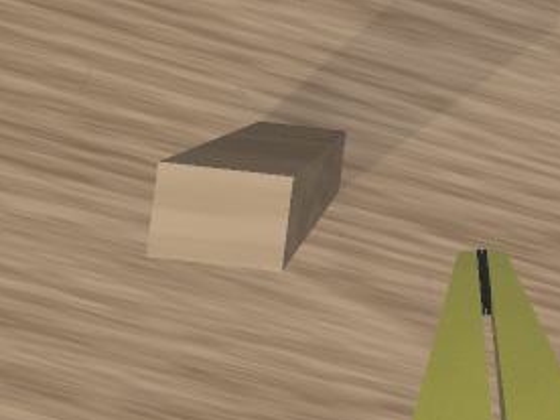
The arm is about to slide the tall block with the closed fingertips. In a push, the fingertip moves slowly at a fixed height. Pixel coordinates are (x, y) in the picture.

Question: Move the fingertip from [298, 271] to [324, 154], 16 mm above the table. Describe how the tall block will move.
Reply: It slides, and turns counterclockwise by about 40° (seen from above).
